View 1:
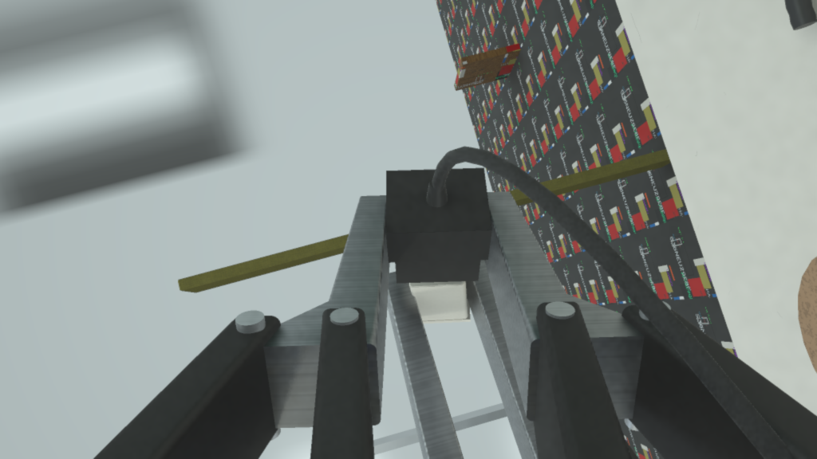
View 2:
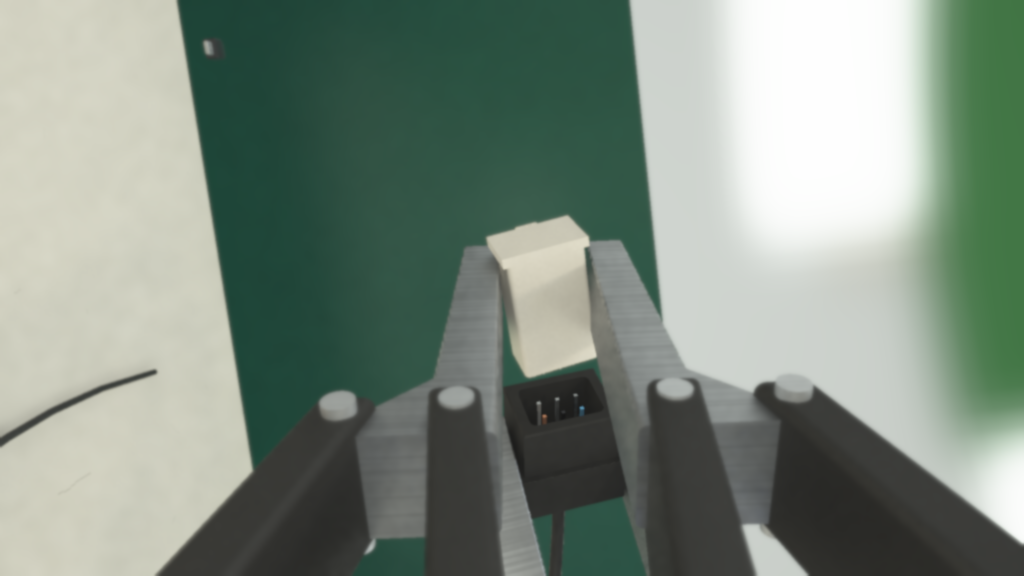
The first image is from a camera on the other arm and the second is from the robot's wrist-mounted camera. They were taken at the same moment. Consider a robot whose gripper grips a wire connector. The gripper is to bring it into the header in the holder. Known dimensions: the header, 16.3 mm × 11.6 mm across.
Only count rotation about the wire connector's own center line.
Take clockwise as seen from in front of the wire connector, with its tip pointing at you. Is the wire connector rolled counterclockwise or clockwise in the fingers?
clockwise

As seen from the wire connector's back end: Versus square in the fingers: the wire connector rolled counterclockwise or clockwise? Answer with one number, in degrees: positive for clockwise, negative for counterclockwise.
-15.7

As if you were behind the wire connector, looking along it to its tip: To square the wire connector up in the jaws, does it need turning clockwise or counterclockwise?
clockwise

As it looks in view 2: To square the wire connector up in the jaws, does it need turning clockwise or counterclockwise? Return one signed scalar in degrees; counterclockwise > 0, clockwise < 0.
-15.7

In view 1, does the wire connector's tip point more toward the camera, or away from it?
toward

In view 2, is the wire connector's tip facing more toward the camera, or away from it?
away
